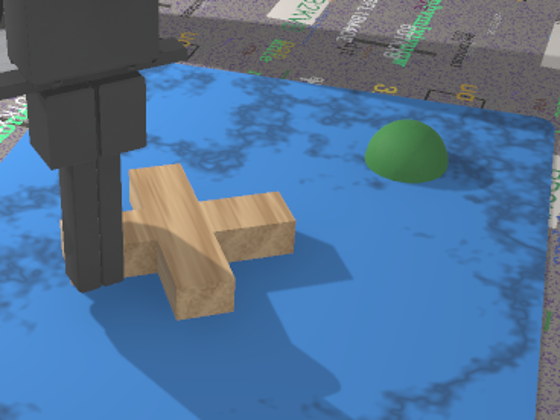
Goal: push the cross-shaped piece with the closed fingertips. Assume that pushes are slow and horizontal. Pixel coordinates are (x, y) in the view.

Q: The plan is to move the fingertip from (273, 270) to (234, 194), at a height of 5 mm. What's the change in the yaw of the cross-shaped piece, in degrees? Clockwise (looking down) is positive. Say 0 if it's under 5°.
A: -49
